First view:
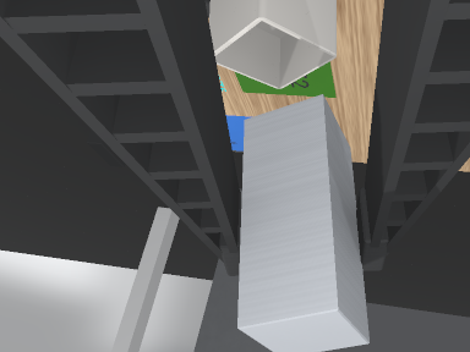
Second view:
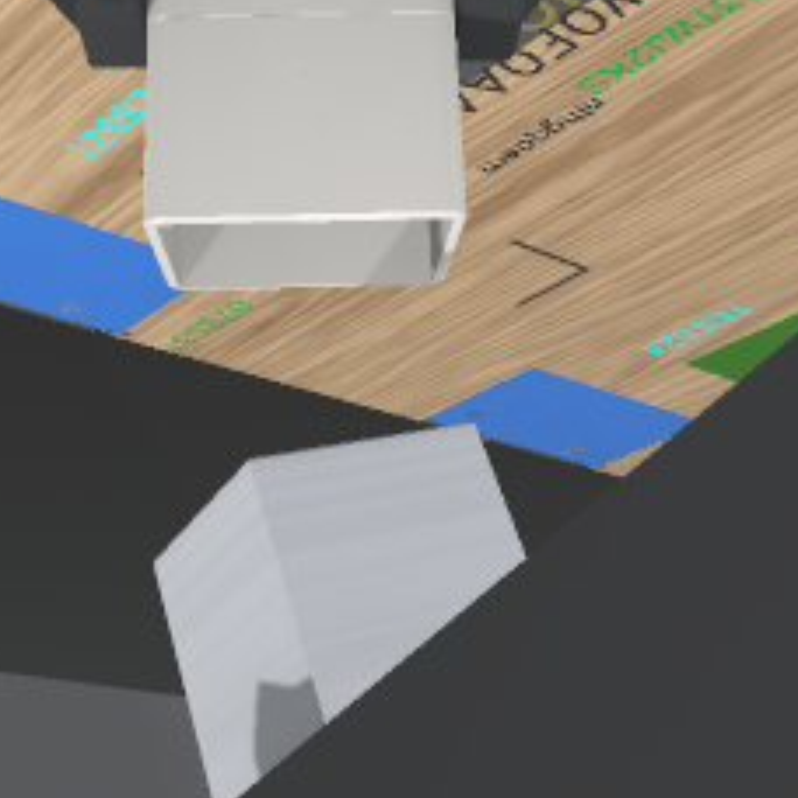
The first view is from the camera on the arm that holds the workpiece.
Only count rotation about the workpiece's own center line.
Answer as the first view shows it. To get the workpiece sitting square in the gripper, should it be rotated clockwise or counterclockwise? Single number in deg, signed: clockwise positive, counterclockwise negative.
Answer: +21
